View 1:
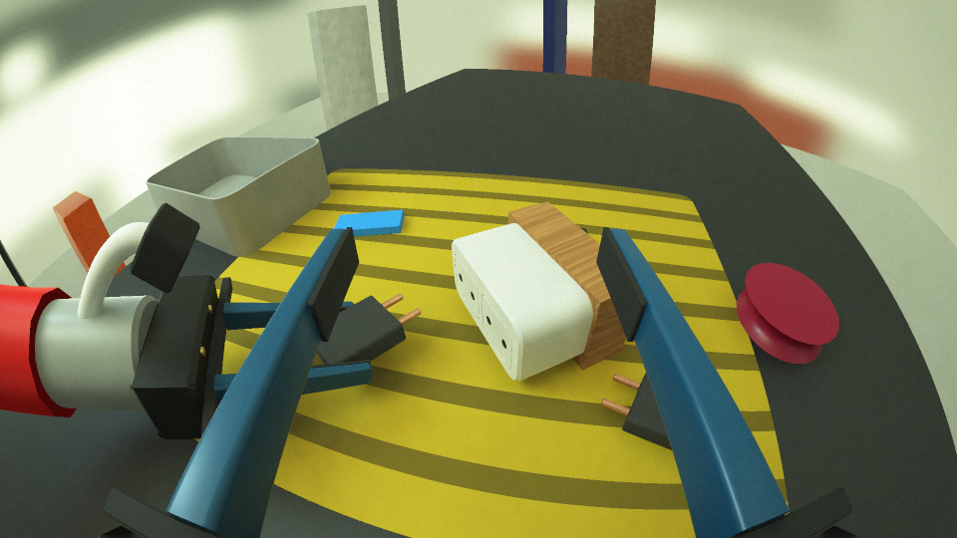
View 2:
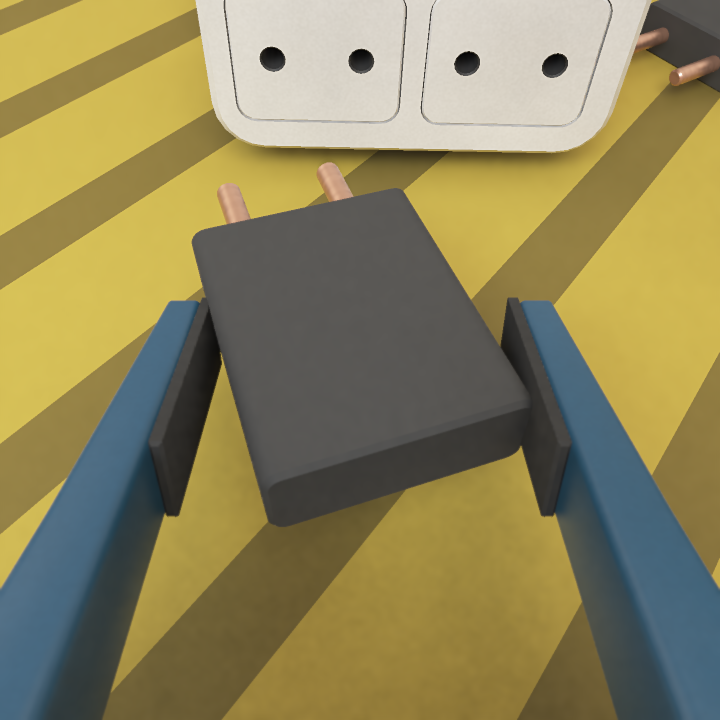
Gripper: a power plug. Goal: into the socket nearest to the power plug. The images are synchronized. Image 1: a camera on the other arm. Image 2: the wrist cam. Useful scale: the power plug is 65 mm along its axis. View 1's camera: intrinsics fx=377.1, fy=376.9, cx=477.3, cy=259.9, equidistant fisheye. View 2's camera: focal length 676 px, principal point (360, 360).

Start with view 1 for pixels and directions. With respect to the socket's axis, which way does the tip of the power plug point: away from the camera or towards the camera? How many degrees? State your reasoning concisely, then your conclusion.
If it were straight, the power plug would be seen about 84° from end-on
It's seen about 70° from end-on
Its back end leans 84 - 70 = 14° towards the camera, so its tip points away from the camera
=> 14 degrees away
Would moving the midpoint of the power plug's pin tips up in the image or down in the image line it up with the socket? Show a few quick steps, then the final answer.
Tip at (410, 303), socket at (466, 286)
Gap along the axis ≈ 35.7 mm
Pushed straight in, it lands at (463, 286)
Its miss has a component of 1.0 px up in the image
Scale that way ≈ 1.58 px/mm
Offset = 1.0 / 1.58 = 0.6 mm
=> Down
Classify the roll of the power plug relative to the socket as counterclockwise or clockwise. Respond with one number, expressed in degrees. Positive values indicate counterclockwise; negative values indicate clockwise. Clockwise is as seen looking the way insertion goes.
1
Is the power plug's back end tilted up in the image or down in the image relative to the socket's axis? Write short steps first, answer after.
Tip at (410, 303)
50 mm back along its center line: (341, 343)
If it were straight, that would be at (333, 326)
The difference has a component of 17.7 px down in the image
At about 1.69 px/mm, that's 17.7 / 1.69 = 10.5 mm
Its back end leans asin(10.5 / 50) = 12° that way, so its tip points up in the image
=> Down
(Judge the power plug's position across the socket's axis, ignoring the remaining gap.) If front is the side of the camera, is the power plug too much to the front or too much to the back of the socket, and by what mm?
Too much to the back, 7.6 mm.
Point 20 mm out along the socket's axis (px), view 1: (436, 296)
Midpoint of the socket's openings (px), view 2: (317, 60)
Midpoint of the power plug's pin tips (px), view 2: (278, 181)
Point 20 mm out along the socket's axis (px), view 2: (313, 112)
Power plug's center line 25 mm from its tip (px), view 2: (316, 268)
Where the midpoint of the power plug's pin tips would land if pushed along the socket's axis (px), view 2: (290, 80)
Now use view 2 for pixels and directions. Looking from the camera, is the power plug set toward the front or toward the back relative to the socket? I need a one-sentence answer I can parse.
It is set toward the back.
